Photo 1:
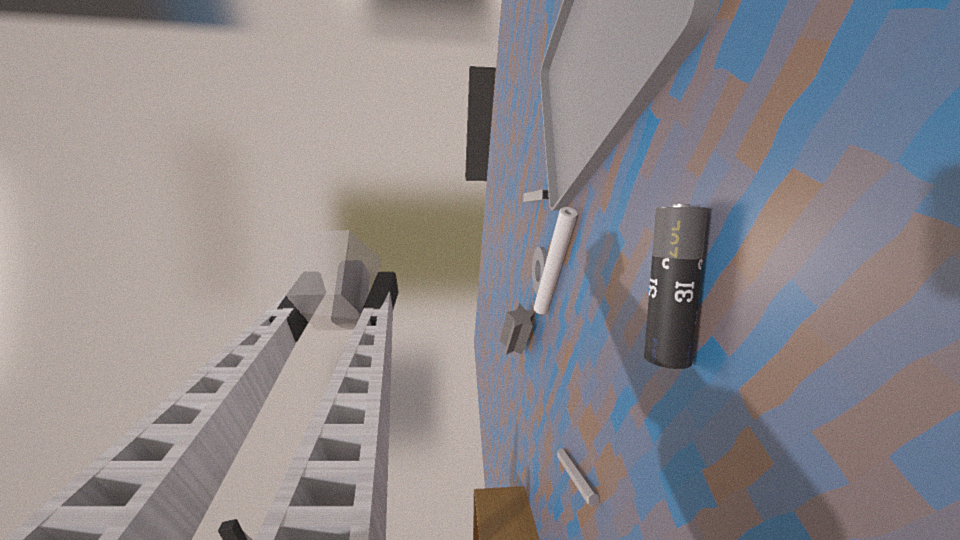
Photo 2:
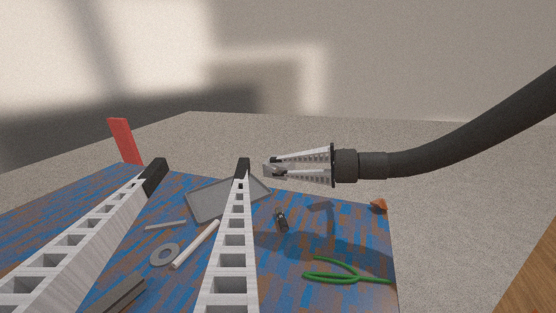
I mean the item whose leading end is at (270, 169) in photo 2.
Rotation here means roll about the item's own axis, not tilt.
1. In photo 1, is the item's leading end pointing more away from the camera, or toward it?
Away
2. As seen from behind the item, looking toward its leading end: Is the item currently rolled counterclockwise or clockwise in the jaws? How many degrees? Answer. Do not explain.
Counterclockwise, 1 deg
